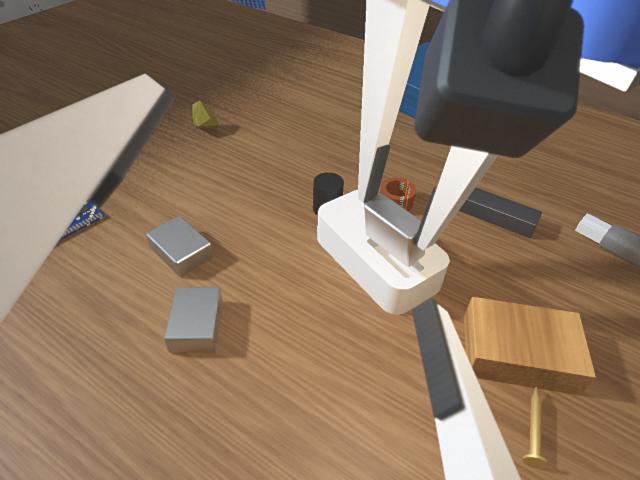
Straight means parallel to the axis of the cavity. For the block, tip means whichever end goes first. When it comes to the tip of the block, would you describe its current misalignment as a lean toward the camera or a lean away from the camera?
Away

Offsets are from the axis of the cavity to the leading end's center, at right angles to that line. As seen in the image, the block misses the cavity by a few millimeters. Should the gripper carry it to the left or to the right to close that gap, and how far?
To the right, 1.2 mm

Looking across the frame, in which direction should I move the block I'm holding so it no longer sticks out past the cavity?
To the right.

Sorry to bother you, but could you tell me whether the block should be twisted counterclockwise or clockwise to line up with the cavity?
Clockwise

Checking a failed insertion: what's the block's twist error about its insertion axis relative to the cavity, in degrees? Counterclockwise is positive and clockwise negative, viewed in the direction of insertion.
4.1°

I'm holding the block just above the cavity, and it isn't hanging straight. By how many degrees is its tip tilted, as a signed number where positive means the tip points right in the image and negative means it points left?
6.6°

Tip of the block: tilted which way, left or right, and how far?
6.6° to the right
